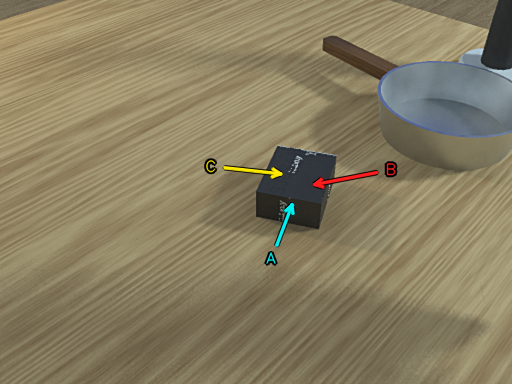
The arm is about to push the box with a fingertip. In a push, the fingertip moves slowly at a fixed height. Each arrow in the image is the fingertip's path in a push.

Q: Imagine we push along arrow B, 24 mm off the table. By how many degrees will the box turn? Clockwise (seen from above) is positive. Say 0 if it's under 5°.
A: 19

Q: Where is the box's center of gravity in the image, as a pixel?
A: (297, 185)
